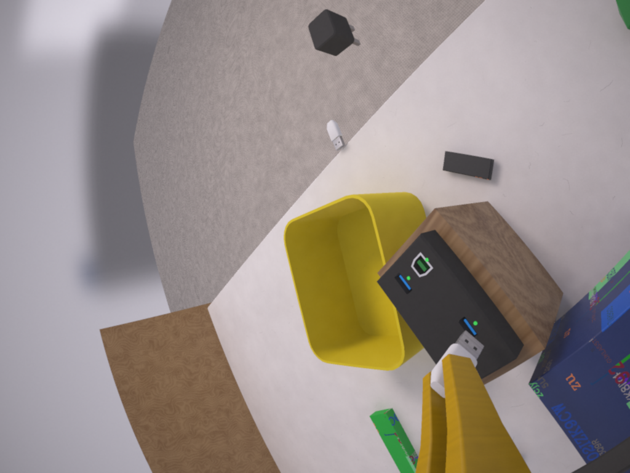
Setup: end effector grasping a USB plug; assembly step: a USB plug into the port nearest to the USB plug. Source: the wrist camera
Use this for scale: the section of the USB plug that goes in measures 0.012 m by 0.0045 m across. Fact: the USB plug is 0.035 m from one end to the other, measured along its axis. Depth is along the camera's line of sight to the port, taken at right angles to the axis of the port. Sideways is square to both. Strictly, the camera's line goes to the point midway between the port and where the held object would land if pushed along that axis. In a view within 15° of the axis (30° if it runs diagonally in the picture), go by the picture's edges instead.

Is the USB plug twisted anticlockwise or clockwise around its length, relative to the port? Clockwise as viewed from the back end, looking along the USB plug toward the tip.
Anticlockwise
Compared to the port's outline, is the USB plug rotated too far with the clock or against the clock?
against
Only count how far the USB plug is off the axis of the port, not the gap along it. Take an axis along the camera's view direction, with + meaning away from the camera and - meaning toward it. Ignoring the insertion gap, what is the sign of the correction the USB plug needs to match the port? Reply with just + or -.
+
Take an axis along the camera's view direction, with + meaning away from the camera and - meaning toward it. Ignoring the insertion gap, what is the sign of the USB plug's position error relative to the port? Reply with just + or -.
-
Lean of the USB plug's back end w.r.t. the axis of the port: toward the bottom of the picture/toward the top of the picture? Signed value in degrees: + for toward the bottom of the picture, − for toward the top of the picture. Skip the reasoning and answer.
8
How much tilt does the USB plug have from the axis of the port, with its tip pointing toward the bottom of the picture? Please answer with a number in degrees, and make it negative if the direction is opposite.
-8
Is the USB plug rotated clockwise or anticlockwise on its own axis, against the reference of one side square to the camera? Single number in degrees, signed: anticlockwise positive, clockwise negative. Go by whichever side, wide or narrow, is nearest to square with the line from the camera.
-11
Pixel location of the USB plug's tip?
(472, 340)
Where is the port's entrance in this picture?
(468, 328)
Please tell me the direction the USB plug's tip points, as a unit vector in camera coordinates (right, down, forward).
[0.68, -0.30, 0.67]
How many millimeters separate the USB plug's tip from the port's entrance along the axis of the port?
12.4 mm
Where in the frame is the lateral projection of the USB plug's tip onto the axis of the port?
(458, 337)
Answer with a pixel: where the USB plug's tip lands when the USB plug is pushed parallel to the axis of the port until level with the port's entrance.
(481, 330)
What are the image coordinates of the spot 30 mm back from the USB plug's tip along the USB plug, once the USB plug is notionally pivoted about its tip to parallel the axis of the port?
(443, 370)
